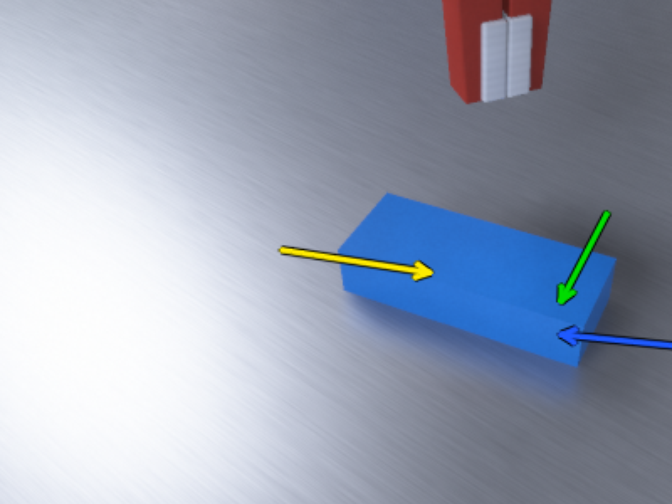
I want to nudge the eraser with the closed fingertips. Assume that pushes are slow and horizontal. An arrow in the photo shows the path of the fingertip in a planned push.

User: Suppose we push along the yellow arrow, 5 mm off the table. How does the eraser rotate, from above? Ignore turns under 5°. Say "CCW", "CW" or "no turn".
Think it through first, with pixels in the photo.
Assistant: The push goes from (282, 250) to (429, 272).
In the photo, it goes mostly right.
The center of mass is at (476, 274).
The push's line passes through the center of mass.
Pushing right, through the center of mass, slides it with almost no turn.
Answer: no turn
